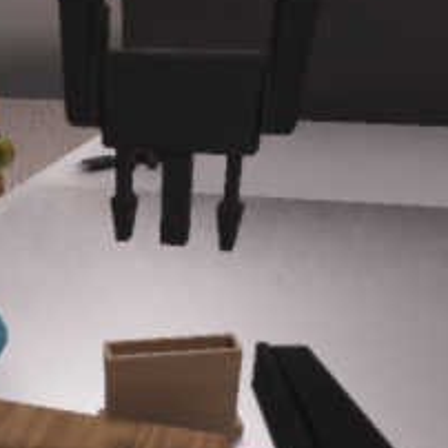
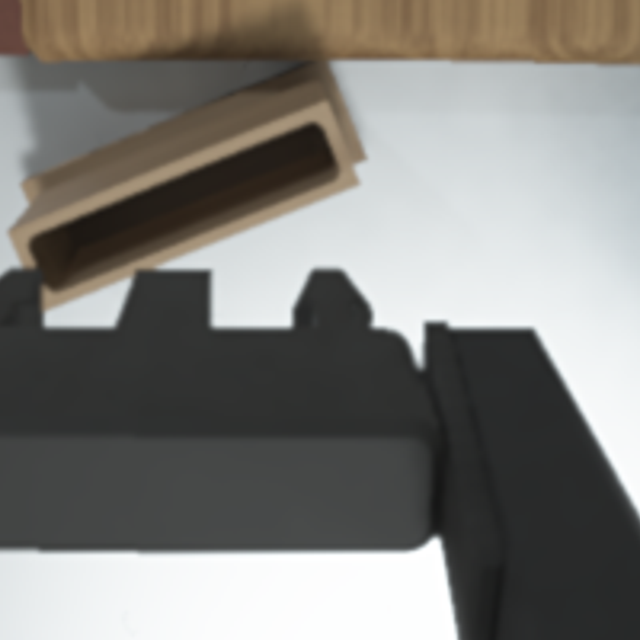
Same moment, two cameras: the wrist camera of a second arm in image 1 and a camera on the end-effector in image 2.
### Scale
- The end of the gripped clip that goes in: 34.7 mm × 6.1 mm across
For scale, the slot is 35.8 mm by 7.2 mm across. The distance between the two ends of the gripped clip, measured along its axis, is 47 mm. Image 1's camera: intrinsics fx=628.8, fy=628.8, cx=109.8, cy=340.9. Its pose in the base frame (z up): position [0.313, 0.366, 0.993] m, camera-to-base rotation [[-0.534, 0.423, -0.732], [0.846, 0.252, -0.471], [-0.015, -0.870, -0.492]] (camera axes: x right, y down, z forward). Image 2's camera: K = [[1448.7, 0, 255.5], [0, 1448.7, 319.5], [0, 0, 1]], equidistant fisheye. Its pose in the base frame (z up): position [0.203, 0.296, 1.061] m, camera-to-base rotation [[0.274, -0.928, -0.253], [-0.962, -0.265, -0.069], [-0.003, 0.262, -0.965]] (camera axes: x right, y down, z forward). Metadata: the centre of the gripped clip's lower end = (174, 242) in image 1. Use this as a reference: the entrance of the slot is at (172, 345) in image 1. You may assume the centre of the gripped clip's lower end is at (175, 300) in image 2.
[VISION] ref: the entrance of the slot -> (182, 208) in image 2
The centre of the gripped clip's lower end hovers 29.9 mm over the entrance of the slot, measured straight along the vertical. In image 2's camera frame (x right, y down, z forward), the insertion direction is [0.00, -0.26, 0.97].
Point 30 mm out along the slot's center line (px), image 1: (175, 246)
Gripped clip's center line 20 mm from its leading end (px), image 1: (177, 167)
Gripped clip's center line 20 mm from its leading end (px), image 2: (159, 364)
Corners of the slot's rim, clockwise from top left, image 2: (23, 239), (319, 117), (344, 177), (49, 296)
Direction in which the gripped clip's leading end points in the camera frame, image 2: [0.01, -0.26, 0.96]
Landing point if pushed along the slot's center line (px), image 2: (190, 233)
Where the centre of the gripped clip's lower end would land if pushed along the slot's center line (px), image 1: (171, 340)

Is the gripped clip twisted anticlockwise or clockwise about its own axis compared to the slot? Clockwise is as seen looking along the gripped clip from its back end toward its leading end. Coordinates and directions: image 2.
Clockwise

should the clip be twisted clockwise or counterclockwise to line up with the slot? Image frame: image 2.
counterclockwise

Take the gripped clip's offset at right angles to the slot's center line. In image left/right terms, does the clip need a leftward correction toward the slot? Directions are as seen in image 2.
Yes

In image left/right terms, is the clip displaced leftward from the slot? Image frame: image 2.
No

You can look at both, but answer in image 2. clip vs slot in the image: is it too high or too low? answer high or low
low

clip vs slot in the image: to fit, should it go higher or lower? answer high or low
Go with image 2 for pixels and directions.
high

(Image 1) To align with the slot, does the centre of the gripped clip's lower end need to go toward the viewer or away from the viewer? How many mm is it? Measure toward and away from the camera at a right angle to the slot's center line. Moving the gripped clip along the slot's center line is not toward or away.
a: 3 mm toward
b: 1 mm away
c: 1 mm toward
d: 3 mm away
a

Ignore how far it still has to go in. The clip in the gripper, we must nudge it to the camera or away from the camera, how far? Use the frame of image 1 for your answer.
To the camera, 3 mm.
